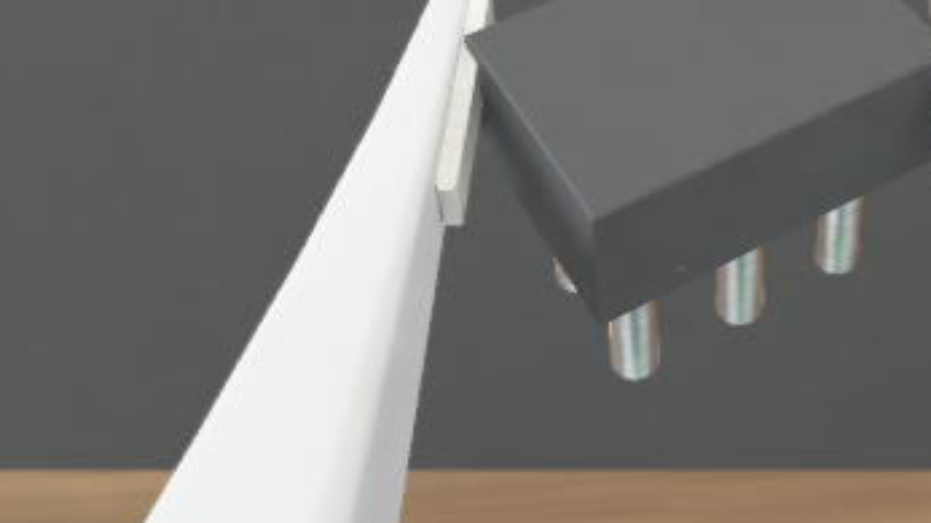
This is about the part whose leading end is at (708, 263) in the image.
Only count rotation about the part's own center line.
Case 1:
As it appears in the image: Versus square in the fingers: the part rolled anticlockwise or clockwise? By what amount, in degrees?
31° anticlockwise
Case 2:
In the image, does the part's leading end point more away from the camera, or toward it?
Away
